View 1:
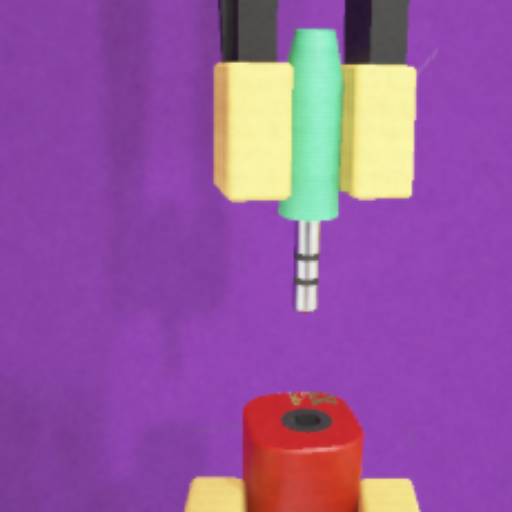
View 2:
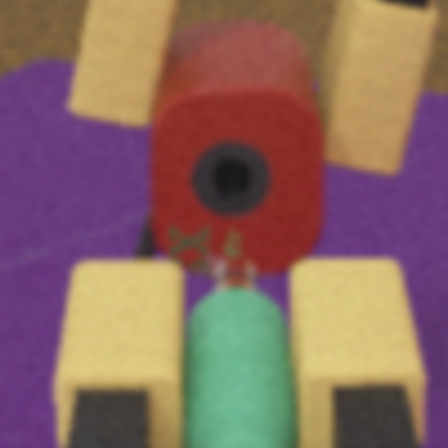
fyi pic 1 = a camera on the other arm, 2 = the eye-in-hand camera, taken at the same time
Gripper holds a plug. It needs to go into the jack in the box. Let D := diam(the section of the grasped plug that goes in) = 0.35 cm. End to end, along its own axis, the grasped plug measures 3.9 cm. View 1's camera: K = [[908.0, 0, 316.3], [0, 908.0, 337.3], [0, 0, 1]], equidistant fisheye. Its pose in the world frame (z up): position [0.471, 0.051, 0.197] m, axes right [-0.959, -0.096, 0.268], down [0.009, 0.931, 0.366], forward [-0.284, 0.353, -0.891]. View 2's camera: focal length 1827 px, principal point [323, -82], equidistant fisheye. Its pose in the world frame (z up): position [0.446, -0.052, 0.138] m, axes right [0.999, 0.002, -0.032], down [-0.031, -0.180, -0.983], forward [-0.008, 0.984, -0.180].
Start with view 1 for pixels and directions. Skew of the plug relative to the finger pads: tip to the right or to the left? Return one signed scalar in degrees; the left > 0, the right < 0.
0

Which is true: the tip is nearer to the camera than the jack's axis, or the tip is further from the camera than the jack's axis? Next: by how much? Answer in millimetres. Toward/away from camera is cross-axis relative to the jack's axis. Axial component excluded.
3 mm further

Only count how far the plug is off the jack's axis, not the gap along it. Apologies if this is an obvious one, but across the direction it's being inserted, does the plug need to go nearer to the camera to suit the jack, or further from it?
nearer
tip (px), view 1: [304, 310]
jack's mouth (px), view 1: [306, 420]
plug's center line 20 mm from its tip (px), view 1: [309, 170]
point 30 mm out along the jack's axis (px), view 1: [314, 217]
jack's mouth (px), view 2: [231, 179]
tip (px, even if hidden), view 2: [234, 272]
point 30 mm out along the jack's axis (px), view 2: [235, 300]
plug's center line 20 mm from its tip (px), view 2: [238, 368]
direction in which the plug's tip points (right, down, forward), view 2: [-0.06, -0.17, 0.98]
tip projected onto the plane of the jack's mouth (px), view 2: [232, 211]
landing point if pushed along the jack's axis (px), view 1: [301, 410]

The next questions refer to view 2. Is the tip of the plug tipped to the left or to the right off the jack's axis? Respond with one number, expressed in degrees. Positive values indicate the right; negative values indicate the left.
0
